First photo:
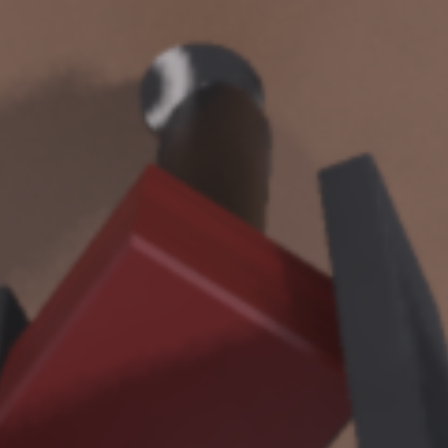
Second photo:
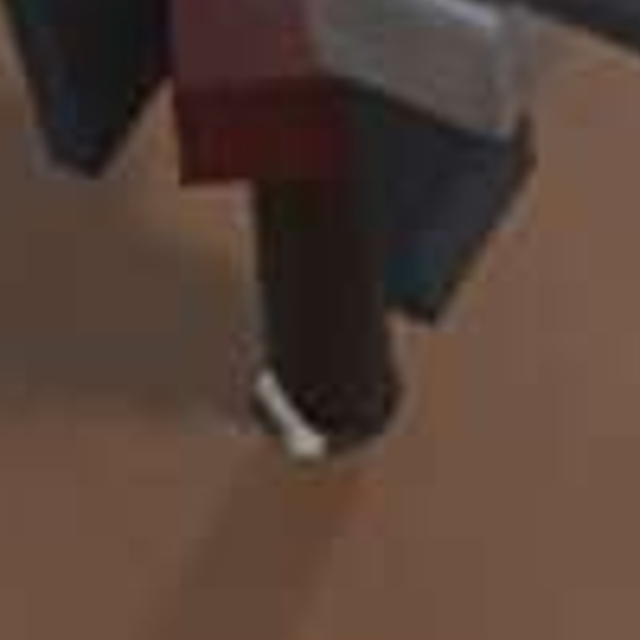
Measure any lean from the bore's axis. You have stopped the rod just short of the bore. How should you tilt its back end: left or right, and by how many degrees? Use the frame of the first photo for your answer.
Right, 3°

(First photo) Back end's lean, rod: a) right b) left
b

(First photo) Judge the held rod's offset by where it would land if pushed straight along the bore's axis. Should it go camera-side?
Yes.

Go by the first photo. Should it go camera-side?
Yes.

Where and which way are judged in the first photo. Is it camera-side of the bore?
No.

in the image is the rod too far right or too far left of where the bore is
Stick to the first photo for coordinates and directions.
too far right

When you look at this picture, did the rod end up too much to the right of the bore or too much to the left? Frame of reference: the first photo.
right

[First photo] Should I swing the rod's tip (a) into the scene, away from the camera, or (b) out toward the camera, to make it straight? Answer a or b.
b
